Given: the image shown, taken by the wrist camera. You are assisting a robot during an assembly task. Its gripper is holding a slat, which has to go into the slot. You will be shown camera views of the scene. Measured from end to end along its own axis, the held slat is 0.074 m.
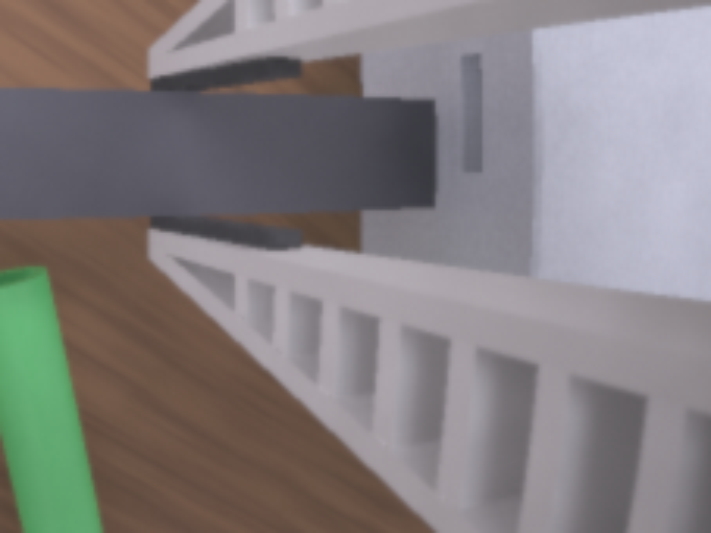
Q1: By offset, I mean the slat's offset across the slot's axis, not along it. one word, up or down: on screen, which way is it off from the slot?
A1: down
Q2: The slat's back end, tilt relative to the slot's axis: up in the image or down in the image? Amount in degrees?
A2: 0°
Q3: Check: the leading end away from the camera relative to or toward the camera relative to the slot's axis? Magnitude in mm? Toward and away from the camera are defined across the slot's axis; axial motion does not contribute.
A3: Away, 7.9 mm
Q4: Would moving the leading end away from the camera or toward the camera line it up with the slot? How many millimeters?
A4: Toward, 7.9 mm
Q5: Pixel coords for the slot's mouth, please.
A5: [471, 113]
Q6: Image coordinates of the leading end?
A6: [429, 153]
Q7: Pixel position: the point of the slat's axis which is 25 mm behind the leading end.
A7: [284, 153]
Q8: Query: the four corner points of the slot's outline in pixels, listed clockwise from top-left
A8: [460, 55], [481, 53], [482, 173], [461, 172]
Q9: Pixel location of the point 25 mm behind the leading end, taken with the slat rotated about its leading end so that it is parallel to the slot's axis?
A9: [284, 153]
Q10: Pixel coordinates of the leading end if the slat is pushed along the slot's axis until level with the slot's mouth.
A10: [435, 153]
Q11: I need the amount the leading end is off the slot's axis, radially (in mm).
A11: 9.7 mm
